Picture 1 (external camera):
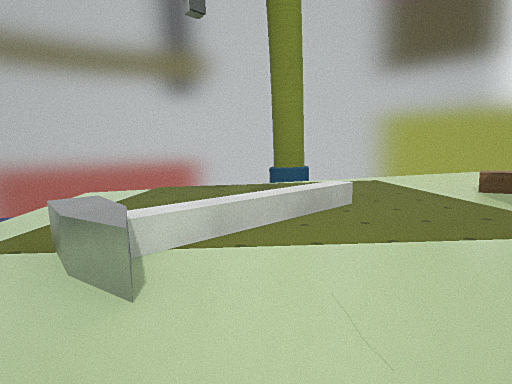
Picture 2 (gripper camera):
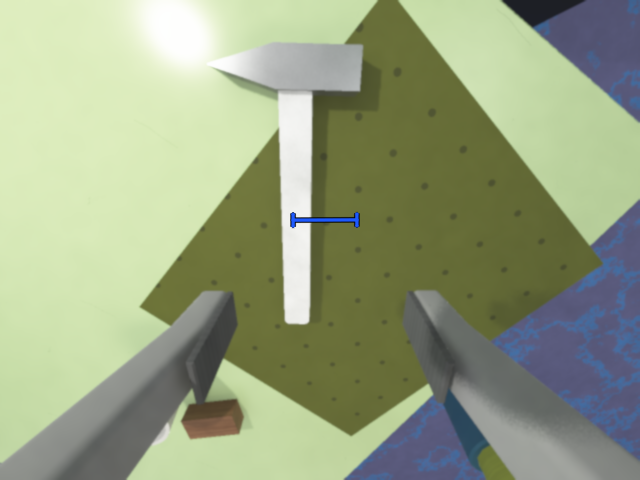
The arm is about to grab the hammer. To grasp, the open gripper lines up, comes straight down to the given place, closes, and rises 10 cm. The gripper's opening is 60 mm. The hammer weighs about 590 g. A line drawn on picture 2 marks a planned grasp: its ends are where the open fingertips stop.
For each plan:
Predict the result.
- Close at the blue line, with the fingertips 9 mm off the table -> A finger hits the hammer on the way in.
